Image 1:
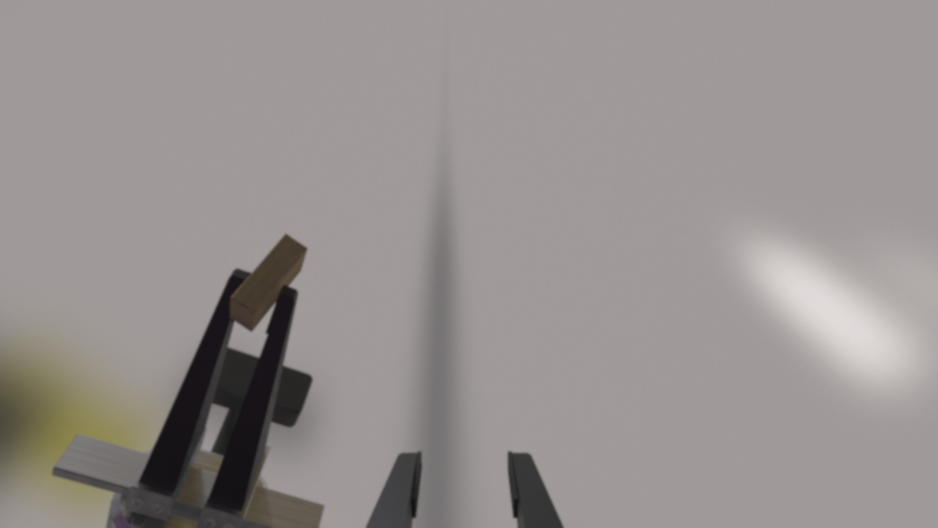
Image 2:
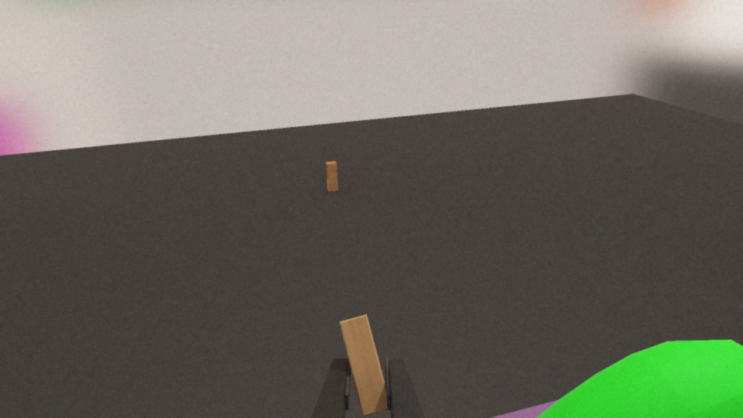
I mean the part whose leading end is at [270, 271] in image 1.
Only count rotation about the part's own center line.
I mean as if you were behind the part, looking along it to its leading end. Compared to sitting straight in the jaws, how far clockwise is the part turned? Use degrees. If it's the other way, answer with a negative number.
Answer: -15.1
